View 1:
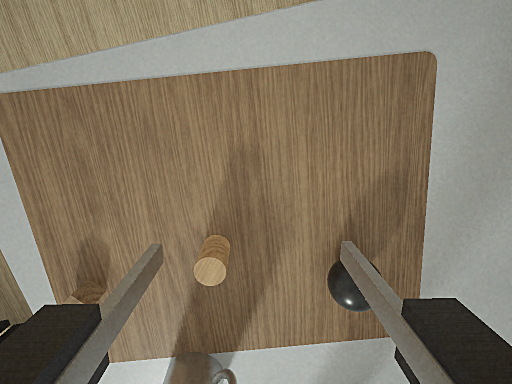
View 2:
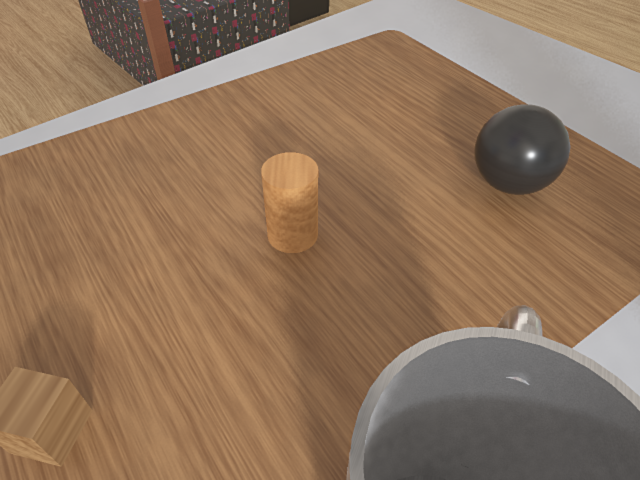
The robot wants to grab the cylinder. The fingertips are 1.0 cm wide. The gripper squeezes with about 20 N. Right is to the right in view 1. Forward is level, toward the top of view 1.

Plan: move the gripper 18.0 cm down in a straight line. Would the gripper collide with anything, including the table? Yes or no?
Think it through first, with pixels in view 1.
Path of the gripper's tip: [252, 250] to [251, 176]
Height above the table: 15.8 cm to -2.3 cm
After 15.8 cm, a finger hits the table at [292, 184].
Answer: Yes
